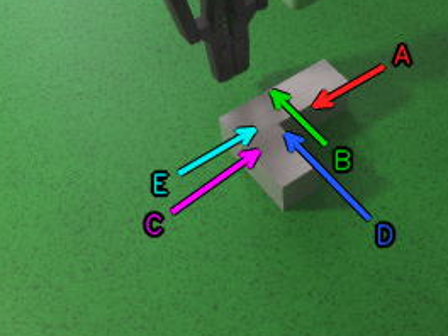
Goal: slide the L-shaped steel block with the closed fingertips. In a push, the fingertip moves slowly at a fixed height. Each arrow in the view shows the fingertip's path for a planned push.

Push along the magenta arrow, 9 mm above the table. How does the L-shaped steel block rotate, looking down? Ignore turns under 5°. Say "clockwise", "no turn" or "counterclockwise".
no turn

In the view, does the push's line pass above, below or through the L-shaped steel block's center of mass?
Through it

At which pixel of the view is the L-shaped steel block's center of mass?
[284, 129]

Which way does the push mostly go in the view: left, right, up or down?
right

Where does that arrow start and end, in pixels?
From [173, 211] to [256, 152]
